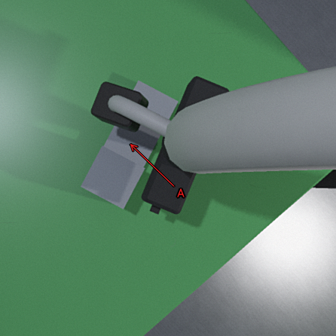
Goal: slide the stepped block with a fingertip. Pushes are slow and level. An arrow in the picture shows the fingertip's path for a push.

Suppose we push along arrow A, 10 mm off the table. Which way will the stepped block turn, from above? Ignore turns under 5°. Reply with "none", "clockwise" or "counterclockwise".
counterclockwise
